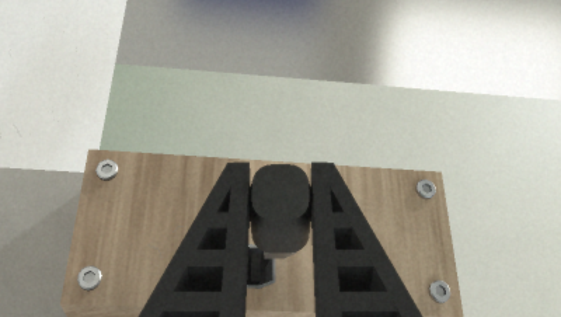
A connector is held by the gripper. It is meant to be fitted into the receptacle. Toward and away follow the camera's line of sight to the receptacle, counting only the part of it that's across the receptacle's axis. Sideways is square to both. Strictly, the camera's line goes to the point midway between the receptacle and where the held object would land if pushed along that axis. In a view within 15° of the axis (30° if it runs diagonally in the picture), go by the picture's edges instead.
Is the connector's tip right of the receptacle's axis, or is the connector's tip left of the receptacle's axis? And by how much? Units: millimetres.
2.3 mm right
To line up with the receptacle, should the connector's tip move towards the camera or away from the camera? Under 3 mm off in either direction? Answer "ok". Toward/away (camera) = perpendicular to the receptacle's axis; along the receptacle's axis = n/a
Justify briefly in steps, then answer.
Tip at (280, 240), receptacle at (256, 266)
Gap along the axis ≈ 10.2 mm
Pushed straight in, it lands at (273, 253)
Its miss has a component of 19.7 px away from the camera
Scale that way ≈ 4.21 px/mm
Offset = 19.7 / 4.21 = 4.7 mm
=> Towards
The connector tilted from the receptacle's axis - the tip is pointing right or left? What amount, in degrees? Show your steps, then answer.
Tip at (280, 240)
30 mm back along its center line: (280, 194)
If it were straight, that would be at (305, 194)
The difference has a component of 22.2 px left
At about 5.29 px/mm, that's 22.2 / 5.29 = 4.2 mm
Its tail end leans asin(4.2 / 30) = 8° that way, so its tip points right
=> 8° right
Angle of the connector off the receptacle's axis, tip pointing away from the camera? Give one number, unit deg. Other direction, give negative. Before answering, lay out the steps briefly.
Tip at (280, 240)
30 mm back along its center line: (280, 194)
If it were straight, that would be at (305, 194)
The difference has a component of 11.6 px towards the camera
At about 4.95 px/mm, that's 11.6 / 4.95 = 2.3 mm
Its tail end leans asin(2.3 / 30) = 4° that way, so its tip points away from the camera
=> 4
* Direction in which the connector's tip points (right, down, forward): [0.00, 0.57, 0.82]
